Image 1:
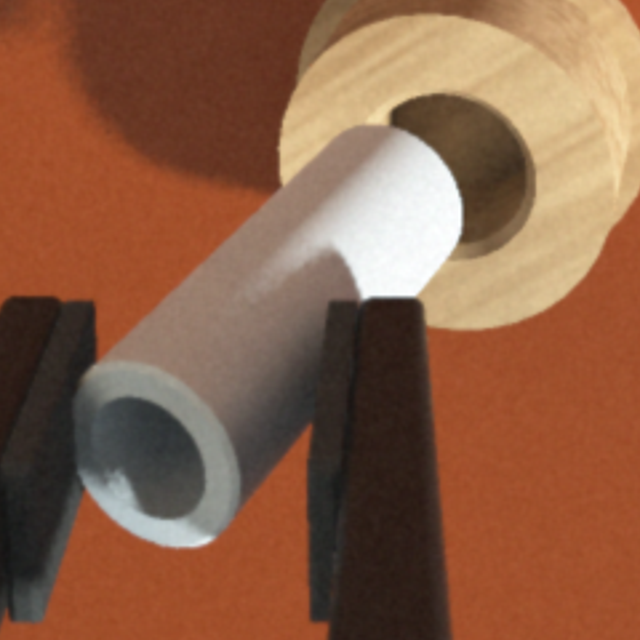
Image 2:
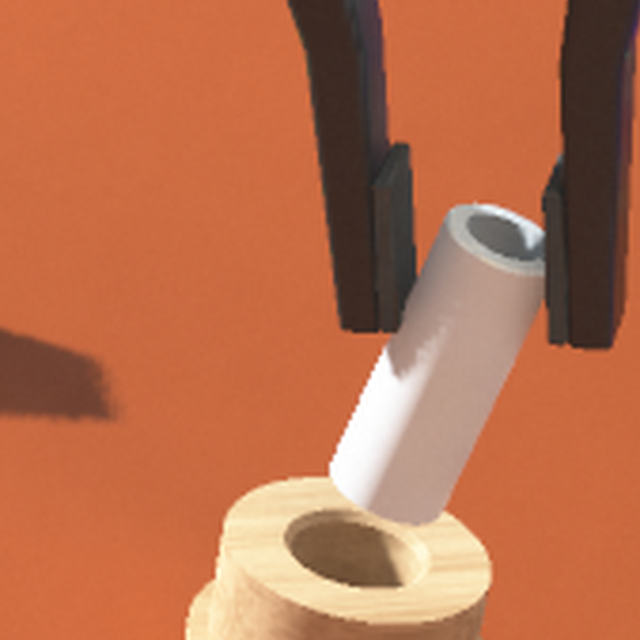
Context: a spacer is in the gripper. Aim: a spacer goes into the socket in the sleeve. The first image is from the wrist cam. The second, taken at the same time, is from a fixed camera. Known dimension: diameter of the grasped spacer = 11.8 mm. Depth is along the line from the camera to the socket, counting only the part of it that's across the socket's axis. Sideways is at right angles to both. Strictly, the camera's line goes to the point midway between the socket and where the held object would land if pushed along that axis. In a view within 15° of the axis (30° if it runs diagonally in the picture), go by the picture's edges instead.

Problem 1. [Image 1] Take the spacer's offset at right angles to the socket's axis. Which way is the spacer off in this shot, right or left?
It's off to the left.
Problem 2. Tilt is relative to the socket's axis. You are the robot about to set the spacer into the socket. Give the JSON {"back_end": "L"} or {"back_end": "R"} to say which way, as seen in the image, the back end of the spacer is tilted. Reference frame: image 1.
{"back_end": "L"}
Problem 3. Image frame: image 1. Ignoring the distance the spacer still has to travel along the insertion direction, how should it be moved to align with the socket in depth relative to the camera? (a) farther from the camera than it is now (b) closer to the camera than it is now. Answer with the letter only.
a
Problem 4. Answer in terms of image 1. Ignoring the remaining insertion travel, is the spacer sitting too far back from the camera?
No.
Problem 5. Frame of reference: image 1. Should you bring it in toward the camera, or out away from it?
Out away from it
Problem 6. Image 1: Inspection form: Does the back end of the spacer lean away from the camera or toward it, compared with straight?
The back end leans 5° away from the camera.
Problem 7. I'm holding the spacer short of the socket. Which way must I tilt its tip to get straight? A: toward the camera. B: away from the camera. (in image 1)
B
